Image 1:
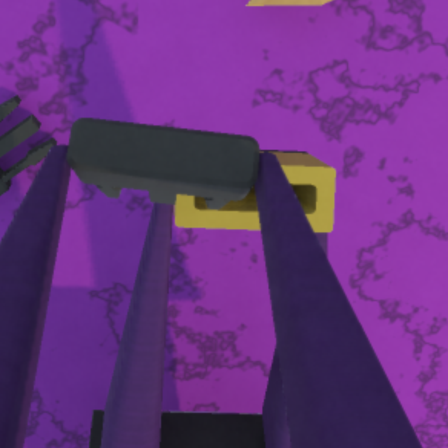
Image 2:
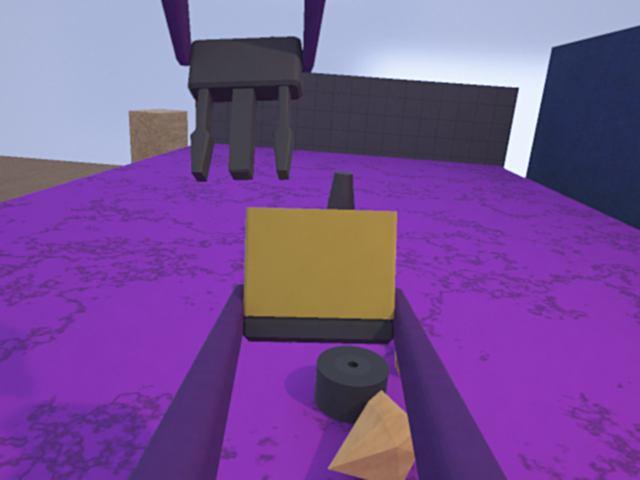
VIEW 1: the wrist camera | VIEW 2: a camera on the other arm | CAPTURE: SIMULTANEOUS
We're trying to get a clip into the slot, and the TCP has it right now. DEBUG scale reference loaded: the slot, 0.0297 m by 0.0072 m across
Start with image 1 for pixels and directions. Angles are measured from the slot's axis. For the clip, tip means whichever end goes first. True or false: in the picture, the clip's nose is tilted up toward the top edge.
False
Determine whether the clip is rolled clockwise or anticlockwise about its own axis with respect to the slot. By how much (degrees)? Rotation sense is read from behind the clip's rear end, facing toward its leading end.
4.3° clockwise
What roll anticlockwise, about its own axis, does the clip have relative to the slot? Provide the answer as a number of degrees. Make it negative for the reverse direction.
-4.3
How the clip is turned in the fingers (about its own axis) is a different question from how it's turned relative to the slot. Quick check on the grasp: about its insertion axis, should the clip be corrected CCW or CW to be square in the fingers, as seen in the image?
CCW
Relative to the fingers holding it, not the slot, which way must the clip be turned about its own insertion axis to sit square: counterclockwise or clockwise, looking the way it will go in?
Counterclockwise
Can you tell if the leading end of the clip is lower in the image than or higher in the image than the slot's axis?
higher
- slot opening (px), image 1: x=255, y=197
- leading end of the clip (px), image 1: x=164, y=189
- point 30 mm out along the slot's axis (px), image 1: x=275, y=224
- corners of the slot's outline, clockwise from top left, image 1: x=195, y=180, x=317, y=184, x=315, y=214, x=193, y=209
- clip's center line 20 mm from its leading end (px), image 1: x=164, y=174
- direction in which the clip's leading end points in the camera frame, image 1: [-0.02, 0.30, 0.95]
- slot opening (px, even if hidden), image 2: x=321, y=210
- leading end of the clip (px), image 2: x=240, y=176
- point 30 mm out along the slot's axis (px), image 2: x=324, y=99
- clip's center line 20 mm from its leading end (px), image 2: x=244, y=112
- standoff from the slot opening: 9.0 mm
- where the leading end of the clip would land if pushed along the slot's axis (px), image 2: x=240, y=209
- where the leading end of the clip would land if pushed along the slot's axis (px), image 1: x=164, y=183
